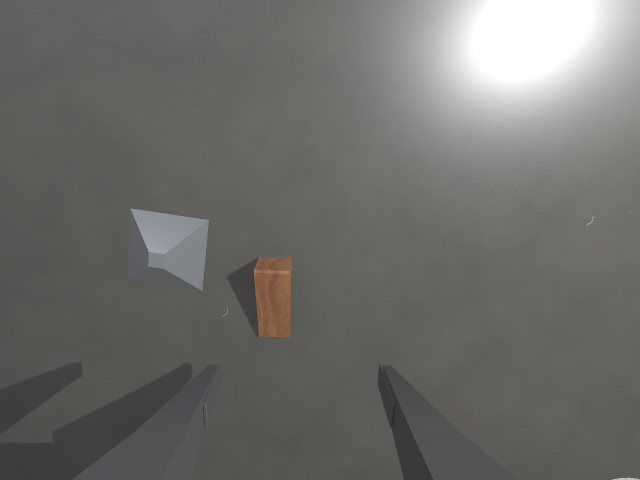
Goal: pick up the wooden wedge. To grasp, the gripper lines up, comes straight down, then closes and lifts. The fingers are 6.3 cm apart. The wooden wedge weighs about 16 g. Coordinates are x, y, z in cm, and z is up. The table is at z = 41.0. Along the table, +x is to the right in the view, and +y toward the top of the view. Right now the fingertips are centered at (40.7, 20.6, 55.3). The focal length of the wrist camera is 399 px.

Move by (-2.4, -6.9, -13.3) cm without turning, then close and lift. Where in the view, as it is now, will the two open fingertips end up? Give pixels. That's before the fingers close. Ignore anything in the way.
(231, 353) and (313, 354)

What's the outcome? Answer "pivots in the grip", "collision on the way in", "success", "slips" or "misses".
misses
